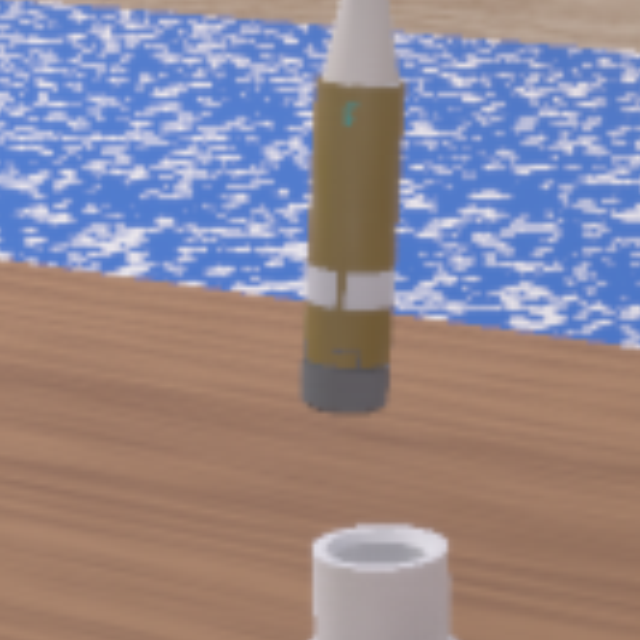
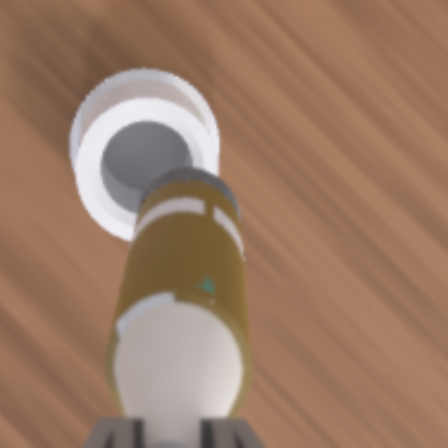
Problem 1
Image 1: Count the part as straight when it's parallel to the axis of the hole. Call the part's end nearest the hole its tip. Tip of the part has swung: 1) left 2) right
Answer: 1
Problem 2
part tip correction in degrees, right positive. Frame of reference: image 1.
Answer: 5
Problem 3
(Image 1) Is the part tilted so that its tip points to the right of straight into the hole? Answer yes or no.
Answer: no
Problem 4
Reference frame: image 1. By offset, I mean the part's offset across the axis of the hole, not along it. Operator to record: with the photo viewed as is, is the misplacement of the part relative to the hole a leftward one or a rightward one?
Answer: Leftward
